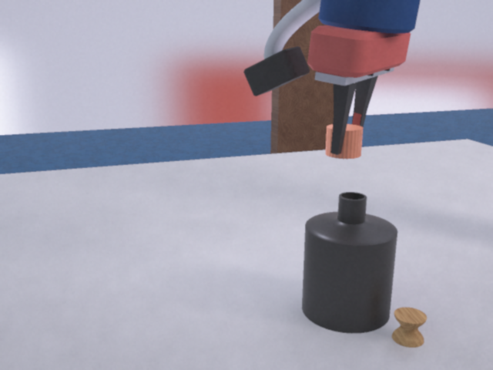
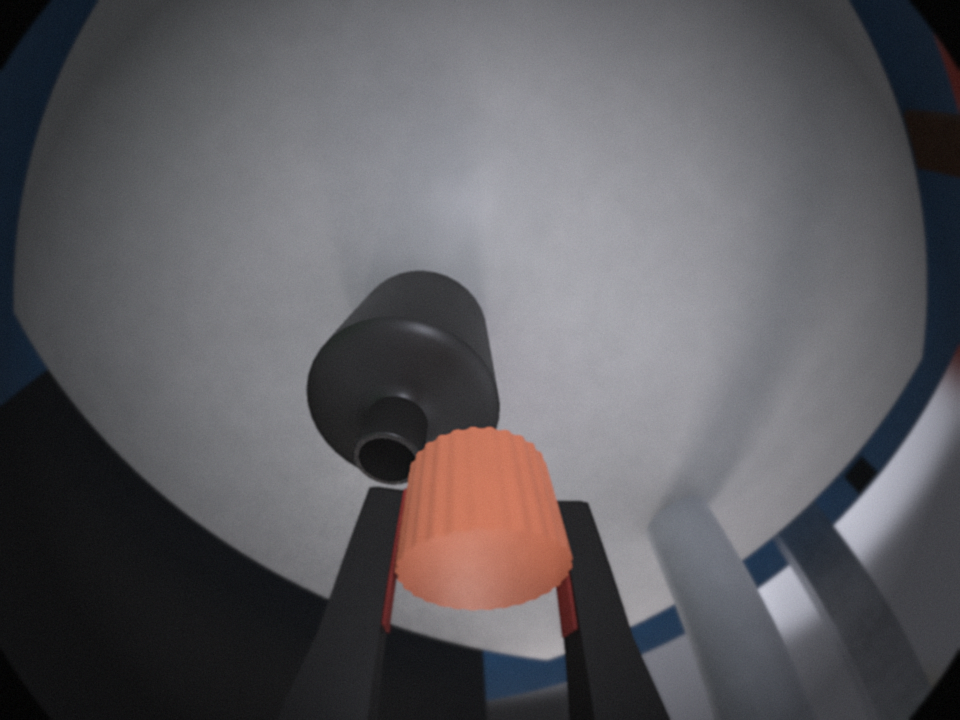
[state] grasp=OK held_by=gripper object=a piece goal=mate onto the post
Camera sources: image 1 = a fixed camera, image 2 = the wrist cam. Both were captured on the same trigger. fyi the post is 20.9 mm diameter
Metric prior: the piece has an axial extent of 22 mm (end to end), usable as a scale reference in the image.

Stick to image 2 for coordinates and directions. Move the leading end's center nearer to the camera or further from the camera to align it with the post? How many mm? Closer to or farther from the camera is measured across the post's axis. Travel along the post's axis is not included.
21 mm further
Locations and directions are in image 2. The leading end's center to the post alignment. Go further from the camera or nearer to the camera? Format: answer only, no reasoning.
further
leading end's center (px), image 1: (343, 154)
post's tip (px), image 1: (352, 195)
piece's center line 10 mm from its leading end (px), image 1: (343, 142)
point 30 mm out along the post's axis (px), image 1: (355, 157)
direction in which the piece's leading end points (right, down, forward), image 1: [-0.01, 0.96, 0.29]
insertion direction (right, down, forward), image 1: [-0.01, 0.96, 0.29]
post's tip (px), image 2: (387, 461)
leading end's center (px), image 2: (478, 481)
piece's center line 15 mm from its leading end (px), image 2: (482, 542)
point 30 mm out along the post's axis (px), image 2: (367, 546)
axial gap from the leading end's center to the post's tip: 24 mm
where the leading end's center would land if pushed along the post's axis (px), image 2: (474, 413)
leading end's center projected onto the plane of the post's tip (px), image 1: (341, 184)
